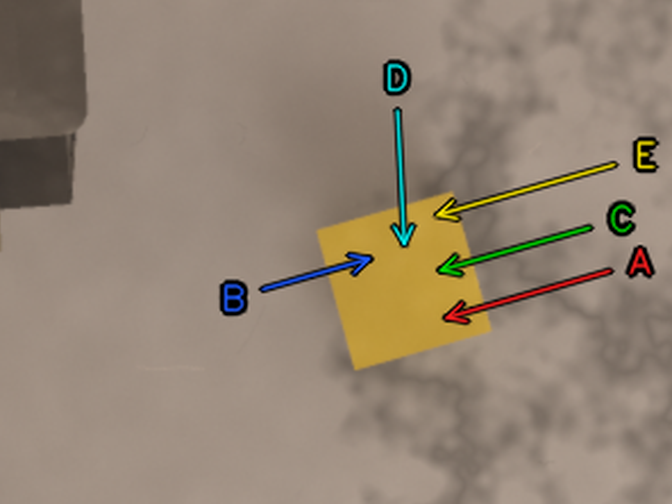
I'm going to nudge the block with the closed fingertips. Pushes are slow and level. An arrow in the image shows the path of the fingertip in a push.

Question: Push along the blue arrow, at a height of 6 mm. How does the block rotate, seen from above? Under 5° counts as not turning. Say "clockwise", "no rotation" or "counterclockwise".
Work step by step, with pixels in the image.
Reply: The push goes from (262, 289) to (369, 259).
In the image, it goes mostly right.
The center of mass is at (406, 280).
The push's line passes above the center of mass.
Pushing right, above the center of mass, turns it clockwise.
Answer: clockwise
